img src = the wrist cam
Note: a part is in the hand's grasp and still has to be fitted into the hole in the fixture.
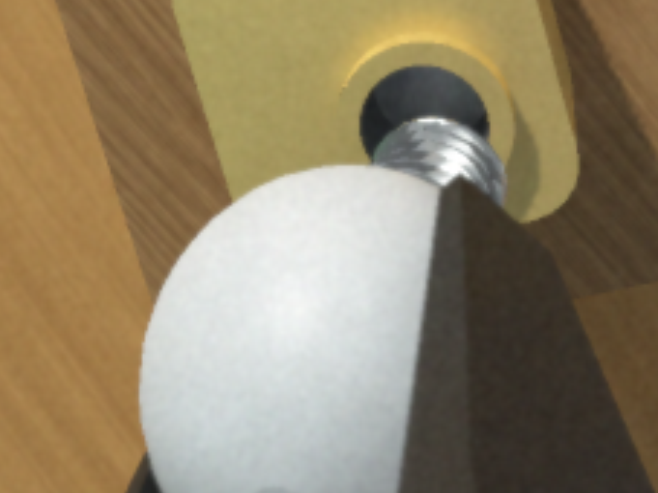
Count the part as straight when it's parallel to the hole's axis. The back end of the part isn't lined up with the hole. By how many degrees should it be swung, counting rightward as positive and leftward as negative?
+9°
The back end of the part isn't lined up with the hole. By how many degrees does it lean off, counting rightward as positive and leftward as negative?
-9°
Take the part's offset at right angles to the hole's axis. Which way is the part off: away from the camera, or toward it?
toward
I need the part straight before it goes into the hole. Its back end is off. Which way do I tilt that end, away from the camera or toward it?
Toward the camera.
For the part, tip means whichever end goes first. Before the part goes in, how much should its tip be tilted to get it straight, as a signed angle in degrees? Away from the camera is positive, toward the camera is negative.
+5°
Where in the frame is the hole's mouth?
(424, 127)
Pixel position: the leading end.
(440, 179)
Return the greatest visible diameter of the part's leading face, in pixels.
130 px
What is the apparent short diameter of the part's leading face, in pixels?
113 px
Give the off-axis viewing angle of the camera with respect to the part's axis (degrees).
30°
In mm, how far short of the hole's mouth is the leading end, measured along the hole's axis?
19 mm
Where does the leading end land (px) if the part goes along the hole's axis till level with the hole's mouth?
(449, 119)
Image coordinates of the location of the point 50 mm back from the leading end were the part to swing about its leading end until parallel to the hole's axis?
(403, 427)
